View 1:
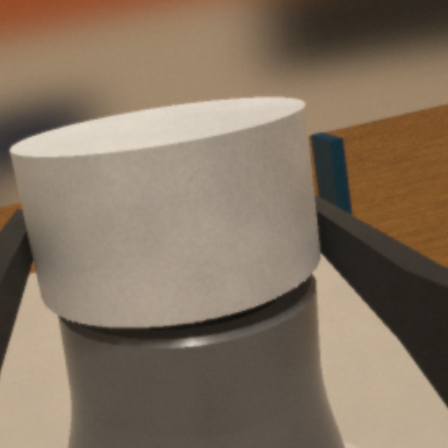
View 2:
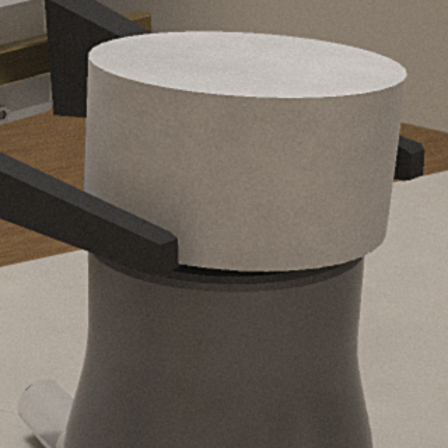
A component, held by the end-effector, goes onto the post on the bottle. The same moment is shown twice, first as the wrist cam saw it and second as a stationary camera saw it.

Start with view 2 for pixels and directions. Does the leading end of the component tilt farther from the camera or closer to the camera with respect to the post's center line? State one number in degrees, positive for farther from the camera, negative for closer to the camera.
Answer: -1.4
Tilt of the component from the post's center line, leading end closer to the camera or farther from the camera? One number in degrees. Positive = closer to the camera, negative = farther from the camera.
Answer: 1.4
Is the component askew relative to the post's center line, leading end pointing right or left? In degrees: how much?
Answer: 2.2 degrees left
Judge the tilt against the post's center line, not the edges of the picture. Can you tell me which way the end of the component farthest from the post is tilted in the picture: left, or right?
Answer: Right
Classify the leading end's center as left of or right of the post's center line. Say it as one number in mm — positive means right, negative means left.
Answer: 1.4
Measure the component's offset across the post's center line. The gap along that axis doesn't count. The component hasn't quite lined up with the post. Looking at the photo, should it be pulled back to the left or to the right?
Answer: It should be pulled back to the left.
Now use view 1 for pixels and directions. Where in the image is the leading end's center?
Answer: (179, 266)
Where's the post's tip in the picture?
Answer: (185, 283)
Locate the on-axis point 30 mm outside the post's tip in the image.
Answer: (170, 144)
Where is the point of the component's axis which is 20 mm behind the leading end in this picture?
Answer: (165, 176)
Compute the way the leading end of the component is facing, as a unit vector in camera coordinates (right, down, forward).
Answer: [0.15, 0.96, 0.24]
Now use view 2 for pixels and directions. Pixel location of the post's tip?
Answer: (225, 235)
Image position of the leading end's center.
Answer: (233, 220)
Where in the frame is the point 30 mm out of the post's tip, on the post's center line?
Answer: (231, 85)
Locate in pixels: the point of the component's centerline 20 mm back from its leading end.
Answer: (241, 120)
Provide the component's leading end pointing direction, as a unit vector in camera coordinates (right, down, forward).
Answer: [-0.04, 0.91, 0.42]
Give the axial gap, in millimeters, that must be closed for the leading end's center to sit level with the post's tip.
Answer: 3.4 mm
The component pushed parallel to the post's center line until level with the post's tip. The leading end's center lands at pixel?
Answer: (232, 236)
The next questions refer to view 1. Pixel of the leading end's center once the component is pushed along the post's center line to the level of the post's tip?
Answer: (181, 281)
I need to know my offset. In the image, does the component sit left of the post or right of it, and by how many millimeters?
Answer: Left of it, 0.8 mm
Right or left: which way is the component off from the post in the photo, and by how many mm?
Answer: Left, 0.8 mm
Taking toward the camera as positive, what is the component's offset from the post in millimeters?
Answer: -1.3 mm
